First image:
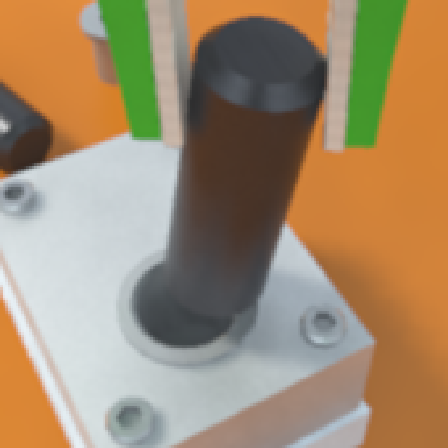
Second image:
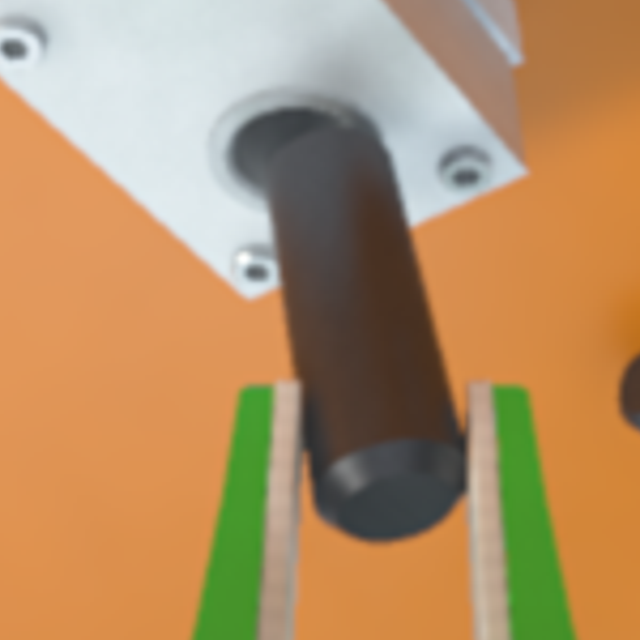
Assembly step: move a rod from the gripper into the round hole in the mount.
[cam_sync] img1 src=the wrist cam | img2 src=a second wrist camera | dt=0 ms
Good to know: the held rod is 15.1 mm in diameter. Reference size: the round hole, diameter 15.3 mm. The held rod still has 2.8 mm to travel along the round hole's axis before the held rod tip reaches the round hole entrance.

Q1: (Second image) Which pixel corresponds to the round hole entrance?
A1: [296, 158]
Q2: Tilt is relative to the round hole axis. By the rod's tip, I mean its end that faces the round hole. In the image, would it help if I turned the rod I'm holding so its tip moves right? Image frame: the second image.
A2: Yes
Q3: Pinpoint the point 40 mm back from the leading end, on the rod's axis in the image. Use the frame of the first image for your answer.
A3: [259, 77]
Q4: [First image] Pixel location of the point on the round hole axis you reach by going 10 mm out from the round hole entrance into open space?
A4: [184, 260]
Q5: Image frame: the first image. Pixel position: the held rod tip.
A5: [213, 280]
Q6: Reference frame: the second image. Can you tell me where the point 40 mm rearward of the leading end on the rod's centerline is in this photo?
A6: [389, 469]
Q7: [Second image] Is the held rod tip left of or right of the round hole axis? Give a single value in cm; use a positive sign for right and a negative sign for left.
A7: 0.36
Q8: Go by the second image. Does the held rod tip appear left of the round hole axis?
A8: No
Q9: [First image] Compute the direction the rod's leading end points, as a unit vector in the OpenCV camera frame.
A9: [-0.17, 0.63, 0.76]
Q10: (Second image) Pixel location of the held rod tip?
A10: [327, 163]
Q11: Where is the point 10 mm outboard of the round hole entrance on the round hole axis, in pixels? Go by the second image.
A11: [294, 222]
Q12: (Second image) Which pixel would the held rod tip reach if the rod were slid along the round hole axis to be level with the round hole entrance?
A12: [327, 145]
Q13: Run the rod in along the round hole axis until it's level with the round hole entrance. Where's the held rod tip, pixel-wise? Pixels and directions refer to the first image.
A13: [213, 291]
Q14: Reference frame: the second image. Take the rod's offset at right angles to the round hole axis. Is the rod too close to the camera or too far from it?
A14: Too close
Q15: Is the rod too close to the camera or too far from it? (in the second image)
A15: Too close
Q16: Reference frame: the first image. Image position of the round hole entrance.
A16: [187, 300]
